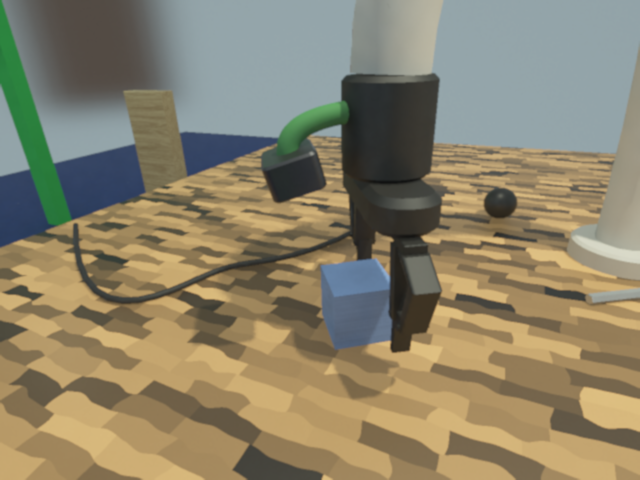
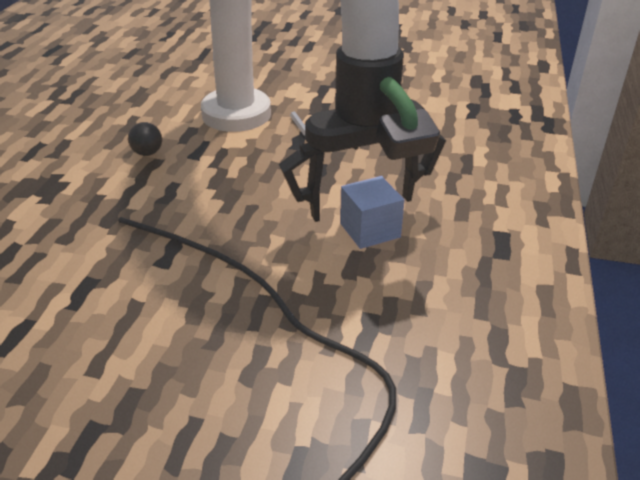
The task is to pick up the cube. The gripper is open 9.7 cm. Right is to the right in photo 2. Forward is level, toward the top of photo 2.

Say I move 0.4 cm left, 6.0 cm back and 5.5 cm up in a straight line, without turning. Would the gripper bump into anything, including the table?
No
